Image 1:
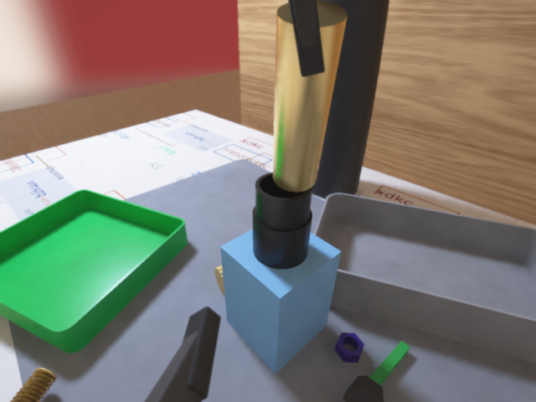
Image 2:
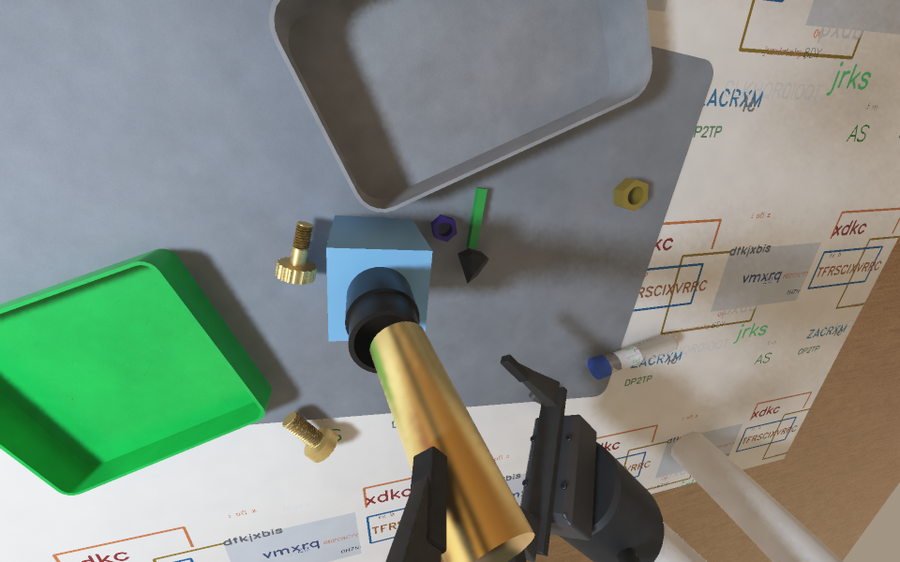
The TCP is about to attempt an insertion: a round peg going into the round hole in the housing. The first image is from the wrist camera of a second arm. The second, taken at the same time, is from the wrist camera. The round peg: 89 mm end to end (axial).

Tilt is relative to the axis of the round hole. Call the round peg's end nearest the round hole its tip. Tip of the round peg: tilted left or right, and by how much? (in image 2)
Left by 10°

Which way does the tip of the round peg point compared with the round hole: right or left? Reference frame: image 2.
Left

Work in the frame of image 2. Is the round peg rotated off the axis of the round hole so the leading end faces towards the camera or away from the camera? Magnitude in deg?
towards, 15 degrees

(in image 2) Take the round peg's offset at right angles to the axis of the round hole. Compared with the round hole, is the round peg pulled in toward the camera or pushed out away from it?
Pulled in

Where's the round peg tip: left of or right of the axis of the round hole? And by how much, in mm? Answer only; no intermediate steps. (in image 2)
right, 5.4 mm

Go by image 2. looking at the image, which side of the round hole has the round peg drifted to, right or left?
right
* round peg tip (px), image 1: [294, 175]
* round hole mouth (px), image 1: [283, 184]
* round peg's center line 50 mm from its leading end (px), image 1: [302, 103]
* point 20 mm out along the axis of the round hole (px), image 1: [285, 155]
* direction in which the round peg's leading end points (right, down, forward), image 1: [0.00, 0.63, 0.78]
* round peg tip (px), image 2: [398, 343]
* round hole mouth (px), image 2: [386, 343]
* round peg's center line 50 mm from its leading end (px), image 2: [440, 438]
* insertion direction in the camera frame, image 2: [-0.24, -0.38, 0.89]
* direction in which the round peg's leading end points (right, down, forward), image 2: [-0.41, -0.56, 0.72]
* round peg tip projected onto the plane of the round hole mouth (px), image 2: [396, 335]
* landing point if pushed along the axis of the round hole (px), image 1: [293, 185]
